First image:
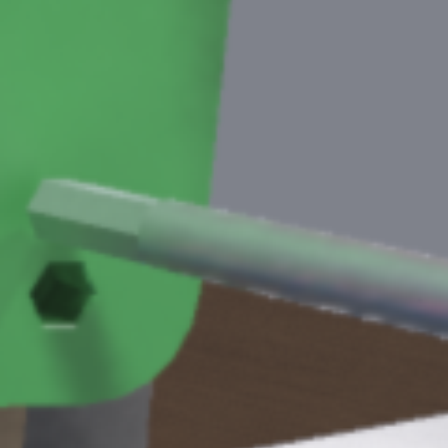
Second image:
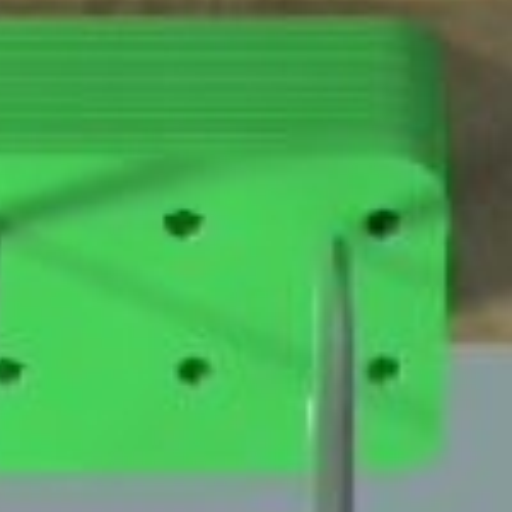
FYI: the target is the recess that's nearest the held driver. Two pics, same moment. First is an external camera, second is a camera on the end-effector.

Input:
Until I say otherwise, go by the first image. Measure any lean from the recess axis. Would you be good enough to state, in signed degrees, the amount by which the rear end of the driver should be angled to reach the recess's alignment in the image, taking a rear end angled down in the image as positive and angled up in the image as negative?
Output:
+5°
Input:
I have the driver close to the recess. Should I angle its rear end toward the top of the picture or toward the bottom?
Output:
Bottom
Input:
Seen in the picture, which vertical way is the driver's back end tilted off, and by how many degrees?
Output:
Up, 5°
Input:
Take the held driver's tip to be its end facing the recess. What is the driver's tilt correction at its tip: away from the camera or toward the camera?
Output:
The tip needs 15° away from the camera.
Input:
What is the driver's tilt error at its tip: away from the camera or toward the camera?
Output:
The tip is off by 15° toward the camera.
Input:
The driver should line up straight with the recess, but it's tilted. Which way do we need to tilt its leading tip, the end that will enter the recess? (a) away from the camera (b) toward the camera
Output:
a
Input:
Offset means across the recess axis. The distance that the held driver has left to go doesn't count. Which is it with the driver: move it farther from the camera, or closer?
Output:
Move it farther from the camera, 4.3 mm.
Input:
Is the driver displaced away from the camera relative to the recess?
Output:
No
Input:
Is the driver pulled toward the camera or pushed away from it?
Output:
pulled
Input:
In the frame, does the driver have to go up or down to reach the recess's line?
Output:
It has to go down in the frame.
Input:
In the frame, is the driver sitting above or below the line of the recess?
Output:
Above
